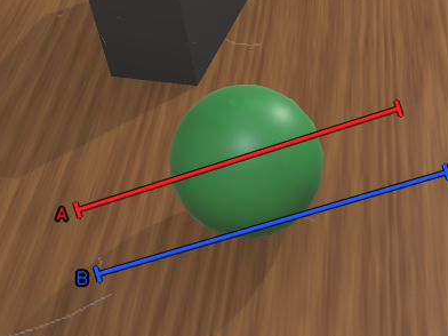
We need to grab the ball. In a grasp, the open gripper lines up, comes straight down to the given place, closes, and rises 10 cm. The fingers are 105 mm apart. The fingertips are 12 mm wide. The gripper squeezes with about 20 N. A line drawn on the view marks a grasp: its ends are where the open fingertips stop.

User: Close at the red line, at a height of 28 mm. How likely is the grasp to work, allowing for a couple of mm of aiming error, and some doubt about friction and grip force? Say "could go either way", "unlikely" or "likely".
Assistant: likely
